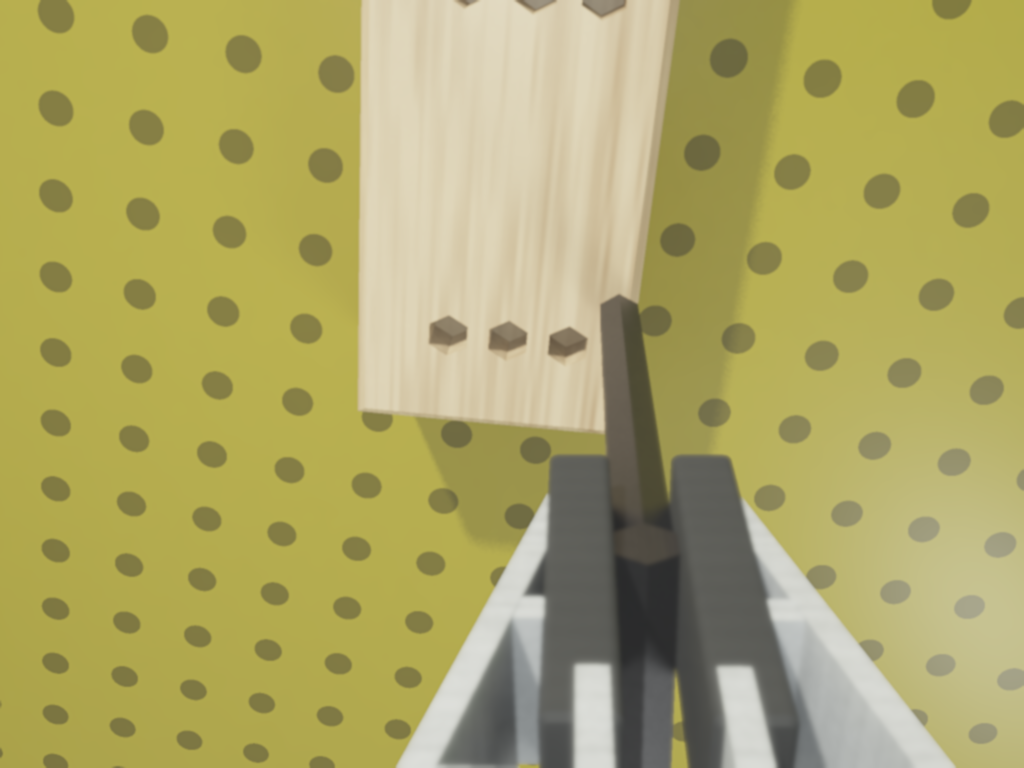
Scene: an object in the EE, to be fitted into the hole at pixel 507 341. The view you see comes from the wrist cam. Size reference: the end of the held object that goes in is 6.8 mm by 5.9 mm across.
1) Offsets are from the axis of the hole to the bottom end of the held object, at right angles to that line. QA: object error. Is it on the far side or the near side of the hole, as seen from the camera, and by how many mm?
Near side, 6.2 mm
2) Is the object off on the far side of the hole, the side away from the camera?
No
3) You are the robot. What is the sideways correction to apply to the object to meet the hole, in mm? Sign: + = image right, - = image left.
-17.3 mm
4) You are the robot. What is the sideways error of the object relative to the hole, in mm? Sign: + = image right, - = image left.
+17.3 mm
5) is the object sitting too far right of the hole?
yes
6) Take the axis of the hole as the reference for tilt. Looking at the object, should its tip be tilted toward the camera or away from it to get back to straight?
toward
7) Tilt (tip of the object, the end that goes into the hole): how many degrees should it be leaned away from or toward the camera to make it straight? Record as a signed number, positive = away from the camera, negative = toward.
-2°
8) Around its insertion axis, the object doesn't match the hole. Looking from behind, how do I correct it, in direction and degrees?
Clockwise by 6°
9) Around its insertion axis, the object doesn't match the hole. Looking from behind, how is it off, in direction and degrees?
Counter-clockwise by 6°
